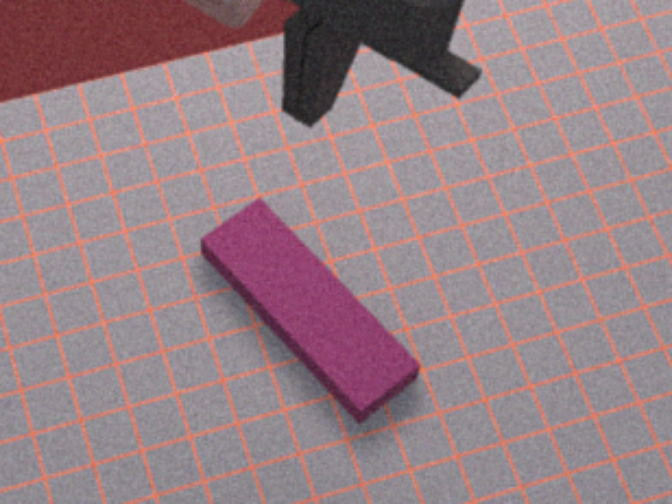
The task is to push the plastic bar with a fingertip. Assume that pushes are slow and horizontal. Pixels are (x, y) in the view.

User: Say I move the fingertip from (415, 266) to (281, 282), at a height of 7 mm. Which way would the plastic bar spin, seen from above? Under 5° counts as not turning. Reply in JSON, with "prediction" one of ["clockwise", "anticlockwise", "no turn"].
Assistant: {"prediction": "anticlockwise"}
